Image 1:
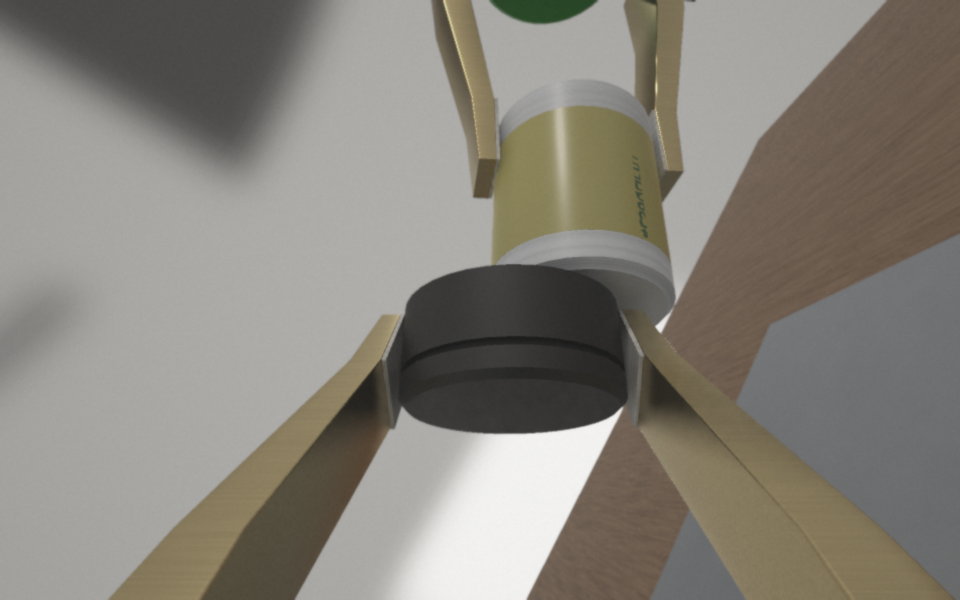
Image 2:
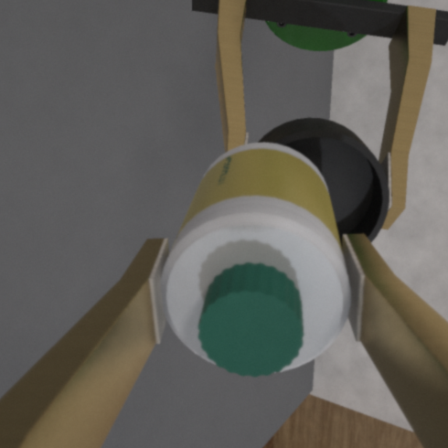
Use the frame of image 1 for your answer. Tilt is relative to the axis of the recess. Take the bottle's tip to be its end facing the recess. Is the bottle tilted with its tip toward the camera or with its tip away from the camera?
It's tilted 3° with its tip toward the camera.

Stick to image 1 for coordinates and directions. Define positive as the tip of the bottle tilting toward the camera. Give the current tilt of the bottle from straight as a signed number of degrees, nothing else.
3

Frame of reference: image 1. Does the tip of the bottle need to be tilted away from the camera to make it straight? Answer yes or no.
yes

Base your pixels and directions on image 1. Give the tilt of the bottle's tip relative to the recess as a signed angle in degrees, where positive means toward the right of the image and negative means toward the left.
-2°

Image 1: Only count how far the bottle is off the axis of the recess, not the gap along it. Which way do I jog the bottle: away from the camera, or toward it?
toward

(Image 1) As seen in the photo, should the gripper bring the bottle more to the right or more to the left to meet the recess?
It should bring it more to the left.

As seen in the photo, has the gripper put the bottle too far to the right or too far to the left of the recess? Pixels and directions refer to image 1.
It has put it too far to the right.

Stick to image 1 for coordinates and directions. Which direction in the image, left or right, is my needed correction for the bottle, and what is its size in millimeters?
Left, 17.5 mm
